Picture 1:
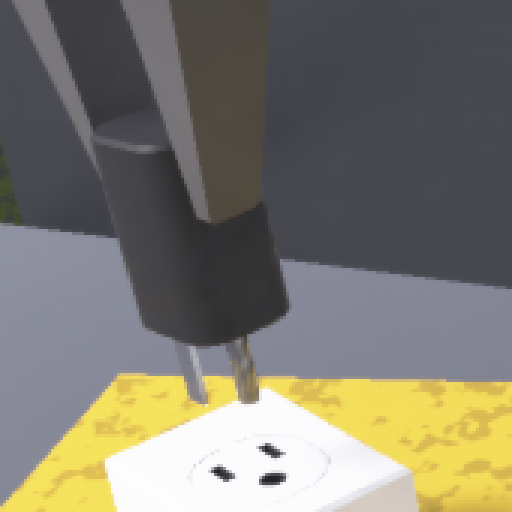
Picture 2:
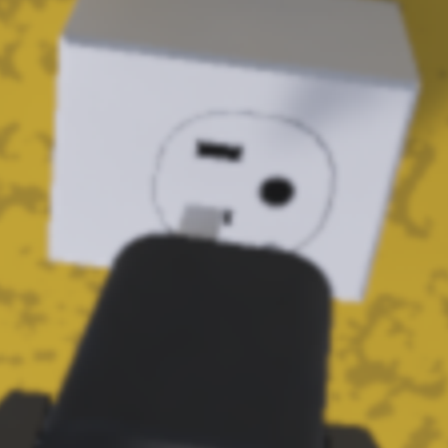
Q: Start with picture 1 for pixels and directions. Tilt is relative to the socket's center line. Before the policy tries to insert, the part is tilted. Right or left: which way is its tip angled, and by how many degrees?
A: Right, 2.0 degrees
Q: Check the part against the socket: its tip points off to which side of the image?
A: Right
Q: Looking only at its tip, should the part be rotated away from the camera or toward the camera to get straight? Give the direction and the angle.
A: Away from the camera, 4.7°
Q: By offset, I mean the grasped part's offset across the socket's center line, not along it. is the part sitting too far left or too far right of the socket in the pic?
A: too far left
